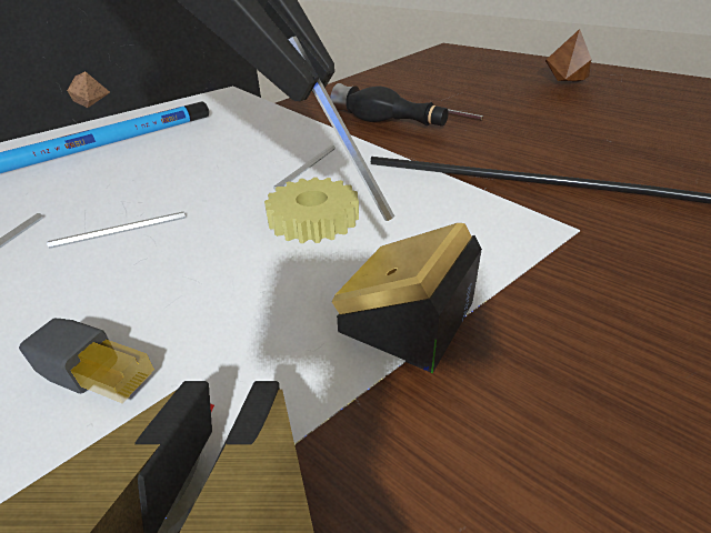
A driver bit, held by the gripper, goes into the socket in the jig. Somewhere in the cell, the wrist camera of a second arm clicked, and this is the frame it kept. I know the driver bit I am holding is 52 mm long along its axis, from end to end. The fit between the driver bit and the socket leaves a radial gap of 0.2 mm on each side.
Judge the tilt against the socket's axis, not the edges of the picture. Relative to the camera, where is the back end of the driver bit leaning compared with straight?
Away from the camera
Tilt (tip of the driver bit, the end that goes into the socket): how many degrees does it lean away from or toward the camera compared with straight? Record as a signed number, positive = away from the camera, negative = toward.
-2.4°
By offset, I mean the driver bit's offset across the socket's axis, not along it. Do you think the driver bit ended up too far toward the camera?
No
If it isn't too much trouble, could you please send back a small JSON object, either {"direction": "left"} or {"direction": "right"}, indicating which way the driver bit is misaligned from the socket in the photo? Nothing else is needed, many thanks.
{"direction": "right"}
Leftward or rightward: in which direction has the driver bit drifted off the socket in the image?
Rightward
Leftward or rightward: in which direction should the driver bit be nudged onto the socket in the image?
Leftward
